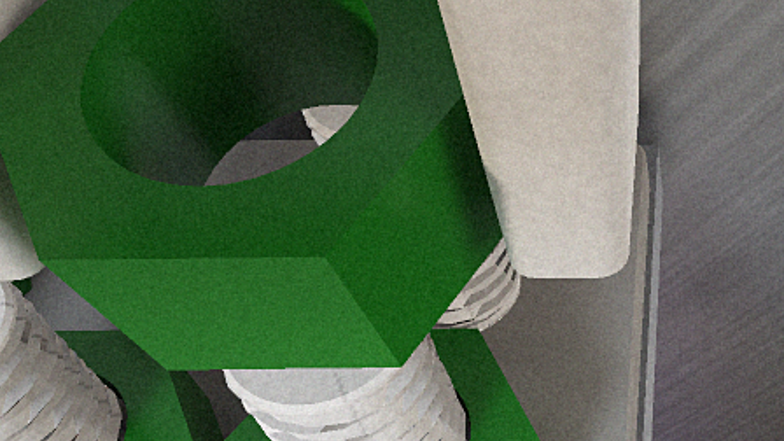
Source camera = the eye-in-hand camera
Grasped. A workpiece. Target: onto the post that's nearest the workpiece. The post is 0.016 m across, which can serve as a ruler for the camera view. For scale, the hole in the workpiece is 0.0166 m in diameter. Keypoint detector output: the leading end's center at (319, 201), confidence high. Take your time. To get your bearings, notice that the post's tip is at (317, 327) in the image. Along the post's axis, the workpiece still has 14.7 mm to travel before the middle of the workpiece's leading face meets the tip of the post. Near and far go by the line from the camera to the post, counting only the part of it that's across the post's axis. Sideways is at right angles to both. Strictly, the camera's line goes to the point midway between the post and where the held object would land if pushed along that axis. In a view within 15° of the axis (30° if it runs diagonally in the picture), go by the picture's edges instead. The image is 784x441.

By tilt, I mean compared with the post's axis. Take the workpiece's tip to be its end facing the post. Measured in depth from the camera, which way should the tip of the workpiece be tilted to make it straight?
Toward the camera

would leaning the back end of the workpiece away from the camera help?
yes

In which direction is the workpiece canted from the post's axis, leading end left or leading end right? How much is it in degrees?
right, 5°

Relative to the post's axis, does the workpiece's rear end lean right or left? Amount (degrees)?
left, 5°

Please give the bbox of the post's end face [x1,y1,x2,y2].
[224, 257, 409, 404]

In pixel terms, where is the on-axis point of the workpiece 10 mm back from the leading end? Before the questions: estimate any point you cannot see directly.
(257, 106)

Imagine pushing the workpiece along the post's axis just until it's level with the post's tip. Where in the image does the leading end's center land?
(380, 326)
